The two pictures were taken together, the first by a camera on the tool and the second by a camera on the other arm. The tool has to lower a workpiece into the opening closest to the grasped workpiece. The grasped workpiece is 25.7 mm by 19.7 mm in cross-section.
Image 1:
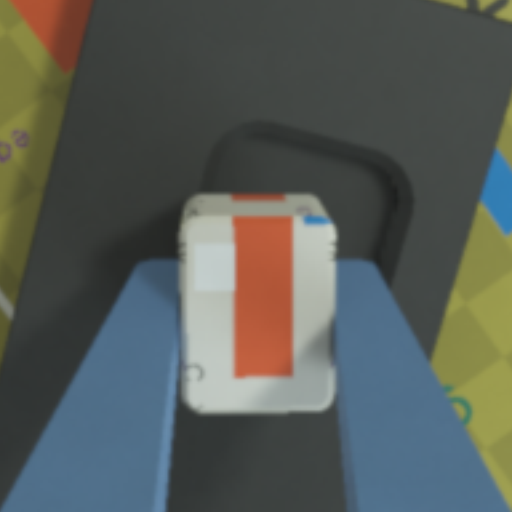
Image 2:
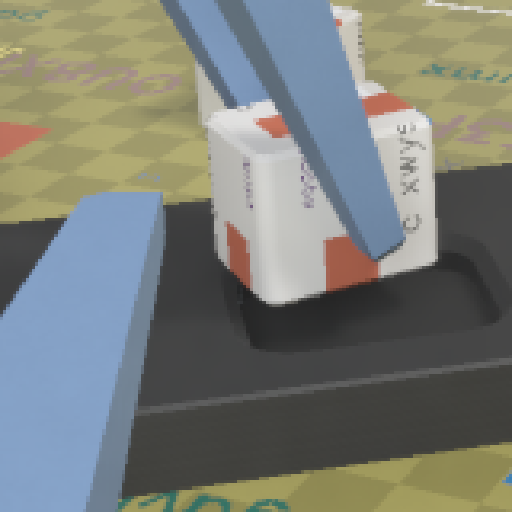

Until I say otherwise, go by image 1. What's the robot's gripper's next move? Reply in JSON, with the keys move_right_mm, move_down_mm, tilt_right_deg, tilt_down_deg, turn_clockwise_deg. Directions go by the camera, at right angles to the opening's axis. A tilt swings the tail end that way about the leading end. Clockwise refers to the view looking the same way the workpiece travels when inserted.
{"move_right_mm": 5.6, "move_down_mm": -2.9, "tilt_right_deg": 0, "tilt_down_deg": 0, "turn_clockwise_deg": 15}
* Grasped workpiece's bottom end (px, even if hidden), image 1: [253, 280]
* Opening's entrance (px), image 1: [290, 257]
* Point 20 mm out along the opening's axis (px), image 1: [300, 287]
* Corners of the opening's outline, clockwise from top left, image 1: [230, 124], [410, 173], [348, 385], [172, 340]
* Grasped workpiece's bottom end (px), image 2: [327, 261]
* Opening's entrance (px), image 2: [365, 288]
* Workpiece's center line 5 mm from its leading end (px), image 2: [324, 227]
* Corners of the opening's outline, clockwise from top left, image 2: [230, 261], [463, 232], [511, 316], [254, 351]
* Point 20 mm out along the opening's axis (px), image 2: [357, 150]
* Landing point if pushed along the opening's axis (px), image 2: [328, 277]
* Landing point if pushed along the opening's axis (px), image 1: [252, 276]
